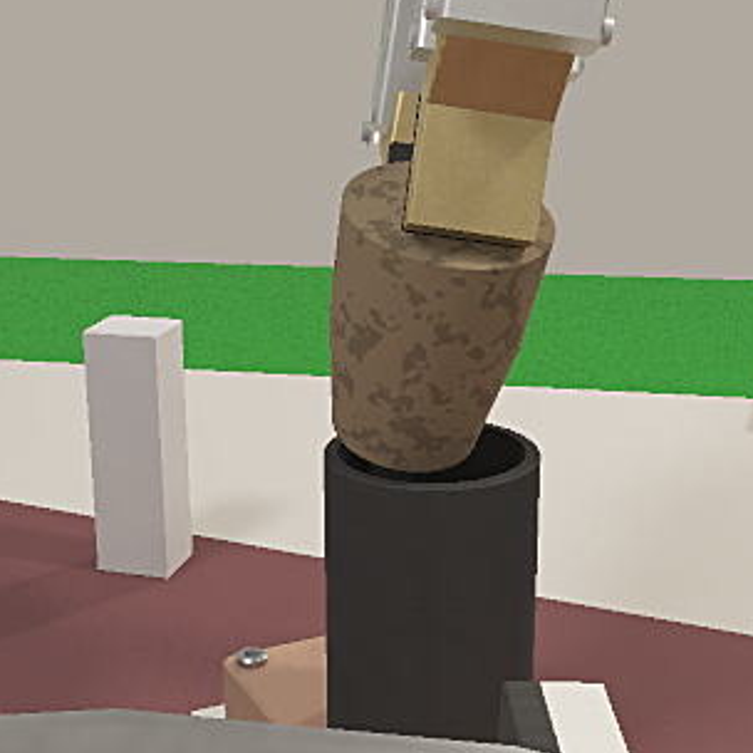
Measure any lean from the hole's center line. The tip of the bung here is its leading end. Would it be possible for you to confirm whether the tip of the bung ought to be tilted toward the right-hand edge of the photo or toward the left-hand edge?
It ought to be tilted toward the right-hand edge.
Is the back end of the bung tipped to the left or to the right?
right
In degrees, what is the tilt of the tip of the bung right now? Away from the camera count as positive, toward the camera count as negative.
+18°
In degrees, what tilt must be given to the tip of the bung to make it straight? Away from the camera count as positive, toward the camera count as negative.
-18°
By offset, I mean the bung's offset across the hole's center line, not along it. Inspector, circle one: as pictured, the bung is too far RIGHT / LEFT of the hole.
Left
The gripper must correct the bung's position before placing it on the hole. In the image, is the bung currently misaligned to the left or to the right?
To the left
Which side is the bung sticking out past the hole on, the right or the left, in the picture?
left
